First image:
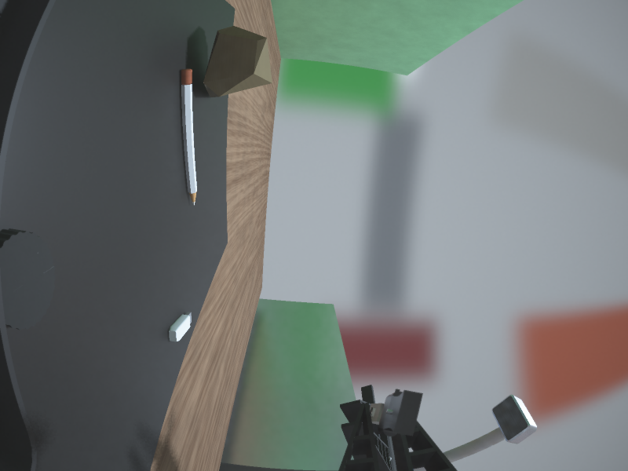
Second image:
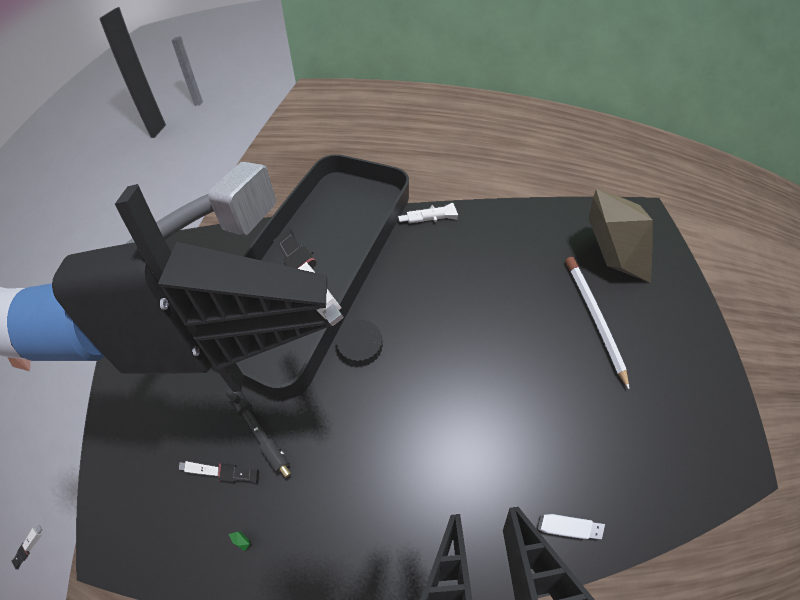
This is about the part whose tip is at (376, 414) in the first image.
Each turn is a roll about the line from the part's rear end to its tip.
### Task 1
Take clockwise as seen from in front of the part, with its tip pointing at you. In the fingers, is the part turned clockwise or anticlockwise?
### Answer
anticlockwise
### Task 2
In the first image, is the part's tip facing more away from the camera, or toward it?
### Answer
away
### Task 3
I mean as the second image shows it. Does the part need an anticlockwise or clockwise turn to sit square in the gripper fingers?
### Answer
clockwise
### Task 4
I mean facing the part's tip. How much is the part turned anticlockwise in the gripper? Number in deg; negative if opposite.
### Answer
20
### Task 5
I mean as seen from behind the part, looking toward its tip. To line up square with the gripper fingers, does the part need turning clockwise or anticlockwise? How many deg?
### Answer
20° anticlockwise
